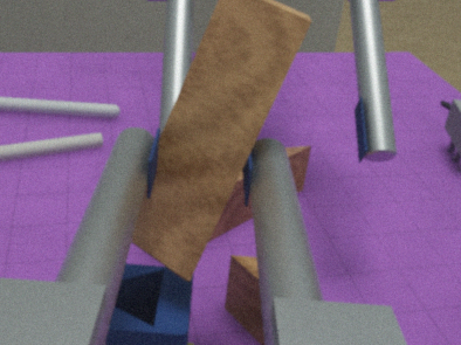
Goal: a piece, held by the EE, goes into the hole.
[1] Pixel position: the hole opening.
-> [133, 293]

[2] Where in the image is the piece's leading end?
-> [165, 253]

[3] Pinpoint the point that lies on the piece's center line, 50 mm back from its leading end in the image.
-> [222, 127]

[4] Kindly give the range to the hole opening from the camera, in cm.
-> 21.0 cm

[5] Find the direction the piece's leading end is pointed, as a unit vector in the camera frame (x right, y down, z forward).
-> [-0.40, 0.89, 0.22]

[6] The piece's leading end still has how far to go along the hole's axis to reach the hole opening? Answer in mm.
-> 13.5 mm

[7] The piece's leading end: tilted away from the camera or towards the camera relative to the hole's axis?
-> towards

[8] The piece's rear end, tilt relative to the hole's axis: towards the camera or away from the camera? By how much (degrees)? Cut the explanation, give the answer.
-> away, 7°

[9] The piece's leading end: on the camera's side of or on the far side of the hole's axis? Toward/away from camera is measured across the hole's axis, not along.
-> far side

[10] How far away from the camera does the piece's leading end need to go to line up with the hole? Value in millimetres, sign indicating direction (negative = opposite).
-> -5.4

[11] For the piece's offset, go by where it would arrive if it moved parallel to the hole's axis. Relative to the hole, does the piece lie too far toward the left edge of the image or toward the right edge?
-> It lies too far toward the right edge.

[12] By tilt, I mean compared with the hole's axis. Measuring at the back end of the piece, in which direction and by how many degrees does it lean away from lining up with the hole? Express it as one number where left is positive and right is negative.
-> -20°

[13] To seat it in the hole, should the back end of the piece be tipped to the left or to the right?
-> left
